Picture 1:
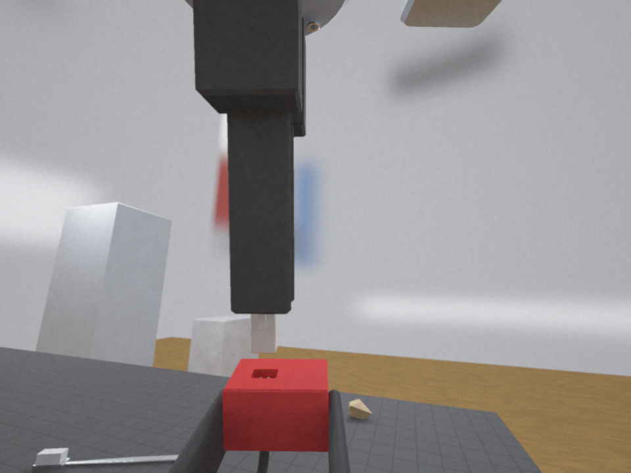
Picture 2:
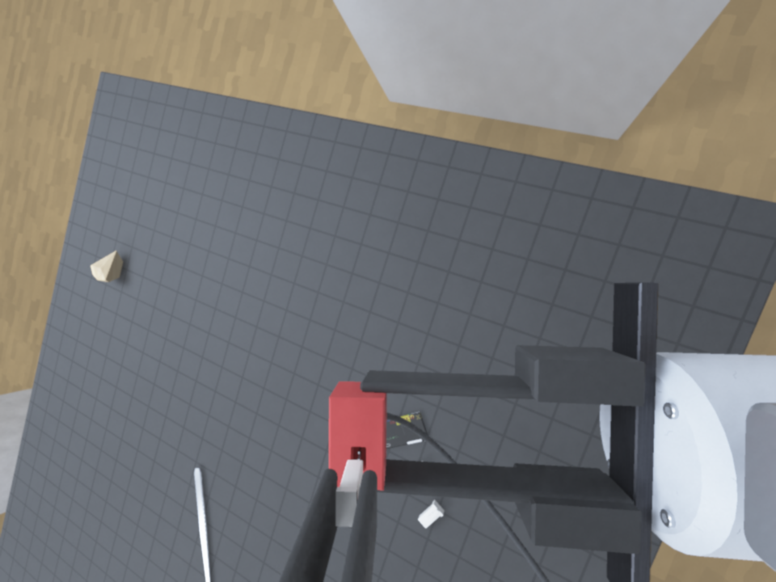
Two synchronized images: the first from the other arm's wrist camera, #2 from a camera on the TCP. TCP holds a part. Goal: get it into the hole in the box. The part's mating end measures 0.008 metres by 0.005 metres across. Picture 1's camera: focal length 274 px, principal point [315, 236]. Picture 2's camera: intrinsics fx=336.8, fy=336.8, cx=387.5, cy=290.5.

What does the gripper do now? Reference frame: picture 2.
It's lined up and straight, so guide it straight in.
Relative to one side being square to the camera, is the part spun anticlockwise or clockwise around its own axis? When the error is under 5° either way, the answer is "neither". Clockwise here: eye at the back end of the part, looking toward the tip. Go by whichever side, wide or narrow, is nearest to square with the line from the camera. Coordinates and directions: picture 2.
anticlockwise
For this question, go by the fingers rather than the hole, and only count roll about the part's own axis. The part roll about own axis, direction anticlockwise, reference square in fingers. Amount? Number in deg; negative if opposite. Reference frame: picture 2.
0.0
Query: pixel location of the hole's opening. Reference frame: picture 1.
[264, 373]
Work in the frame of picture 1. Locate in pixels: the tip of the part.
[264, 349]
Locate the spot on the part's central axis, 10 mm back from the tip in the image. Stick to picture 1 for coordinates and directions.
[264, 320]
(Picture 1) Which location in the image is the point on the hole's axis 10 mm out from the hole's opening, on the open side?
[264, 344]
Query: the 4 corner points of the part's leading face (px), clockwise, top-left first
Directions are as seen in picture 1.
[254, 346], [277, 346], [275, 353], [250, 353]
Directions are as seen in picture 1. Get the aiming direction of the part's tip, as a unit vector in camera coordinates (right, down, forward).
[0.00, 1.00, 0.06]
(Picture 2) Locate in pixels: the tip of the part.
[355, 471]
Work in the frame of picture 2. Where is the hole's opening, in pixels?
[358, 458]
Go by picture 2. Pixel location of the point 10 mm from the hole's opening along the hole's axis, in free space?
[354, 475]
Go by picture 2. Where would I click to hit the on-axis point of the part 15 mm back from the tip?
[347, 502]
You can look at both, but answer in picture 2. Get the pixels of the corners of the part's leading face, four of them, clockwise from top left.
[347, 459], [363, 459], [362, 484], [347, 483]
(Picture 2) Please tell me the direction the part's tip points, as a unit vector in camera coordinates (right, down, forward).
[0.04, -0.02, 1.00]
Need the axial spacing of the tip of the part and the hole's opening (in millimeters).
8.1 mm
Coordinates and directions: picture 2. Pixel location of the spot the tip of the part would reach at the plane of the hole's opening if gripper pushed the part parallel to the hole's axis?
[358, 458]
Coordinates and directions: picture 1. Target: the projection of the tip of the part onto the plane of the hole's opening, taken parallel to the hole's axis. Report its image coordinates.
[264, 373]
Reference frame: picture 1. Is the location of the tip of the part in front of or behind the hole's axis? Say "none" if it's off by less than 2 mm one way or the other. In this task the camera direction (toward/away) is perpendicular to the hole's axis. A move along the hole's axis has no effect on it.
none
